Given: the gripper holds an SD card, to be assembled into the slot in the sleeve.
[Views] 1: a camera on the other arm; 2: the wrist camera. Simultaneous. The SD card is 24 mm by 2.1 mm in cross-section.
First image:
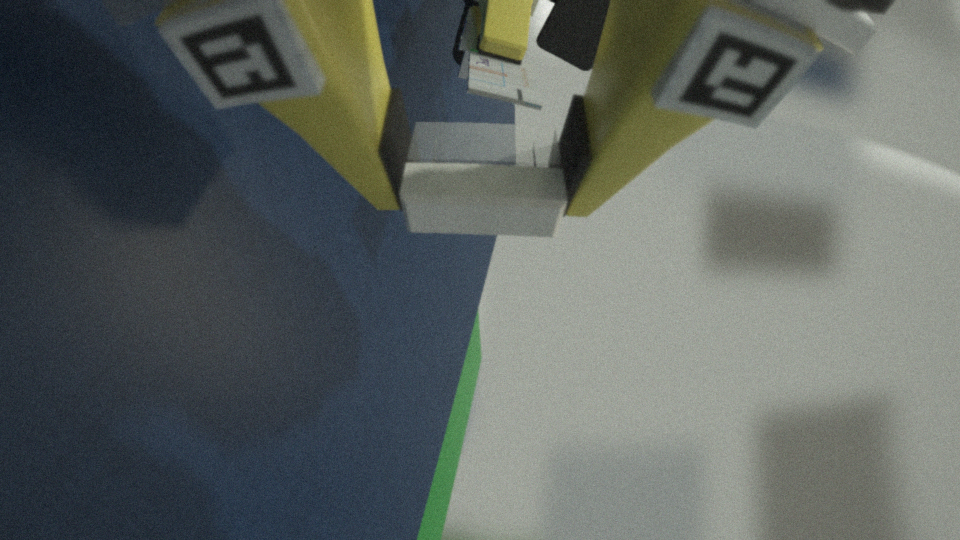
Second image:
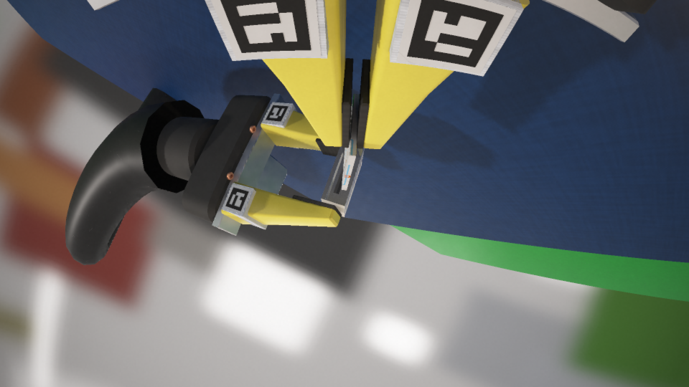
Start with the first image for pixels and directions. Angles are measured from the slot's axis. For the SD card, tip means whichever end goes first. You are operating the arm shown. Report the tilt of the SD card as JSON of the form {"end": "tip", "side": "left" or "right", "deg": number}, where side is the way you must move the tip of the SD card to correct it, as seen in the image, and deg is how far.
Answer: {"end": "tip", "side": "left", "deg": 1.8}
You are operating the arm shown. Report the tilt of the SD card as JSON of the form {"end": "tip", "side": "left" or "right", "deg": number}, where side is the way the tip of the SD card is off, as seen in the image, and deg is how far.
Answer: {"end": "tip", "side": "right", "deg": 1.8}
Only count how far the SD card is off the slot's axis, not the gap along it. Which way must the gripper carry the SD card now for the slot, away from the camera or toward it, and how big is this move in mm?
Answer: Toward the camera, 3.0 mm.
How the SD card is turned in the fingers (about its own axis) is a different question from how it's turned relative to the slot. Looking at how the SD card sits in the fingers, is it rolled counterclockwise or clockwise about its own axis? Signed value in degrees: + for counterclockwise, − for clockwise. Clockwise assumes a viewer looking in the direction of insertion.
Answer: -0.6
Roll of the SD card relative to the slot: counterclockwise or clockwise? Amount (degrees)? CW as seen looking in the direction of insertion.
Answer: Counterclockwise, 13.6°
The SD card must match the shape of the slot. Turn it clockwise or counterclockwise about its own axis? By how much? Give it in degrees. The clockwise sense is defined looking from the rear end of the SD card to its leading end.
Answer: Clockwise, 13.6°
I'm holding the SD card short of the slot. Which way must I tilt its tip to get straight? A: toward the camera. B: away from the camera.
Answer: B
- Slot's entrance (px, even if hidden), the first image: [484, 142]
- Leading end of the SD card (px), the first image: [505, 98]
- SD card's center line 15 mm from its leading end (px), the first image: [503, 77]
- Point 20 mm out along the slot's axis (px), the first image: [486, 100]
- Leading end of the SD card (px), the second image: [346, 163]
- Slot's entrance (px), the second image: [343, 171]
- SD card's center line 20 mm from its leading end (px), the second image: [351, 140]
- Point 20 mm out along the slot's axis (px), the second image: [344, 154]
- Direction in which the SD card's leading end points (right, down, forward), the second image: [-0.08, 0.30, 0.95]
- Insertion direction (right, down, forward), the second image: [-0.01, 0.30, 0.95]
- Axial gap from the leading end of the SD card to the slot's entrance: 25.2 mm
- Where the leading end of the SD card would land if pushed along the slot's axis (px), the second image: [345, 183]
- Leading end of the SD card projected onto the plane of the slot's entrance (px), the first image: [507, 151]
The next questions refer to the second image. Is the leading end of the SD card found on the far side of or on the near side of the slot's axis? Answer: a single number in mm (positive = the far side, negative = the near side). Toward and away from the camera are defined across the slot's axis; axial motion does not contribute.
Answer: -6.4
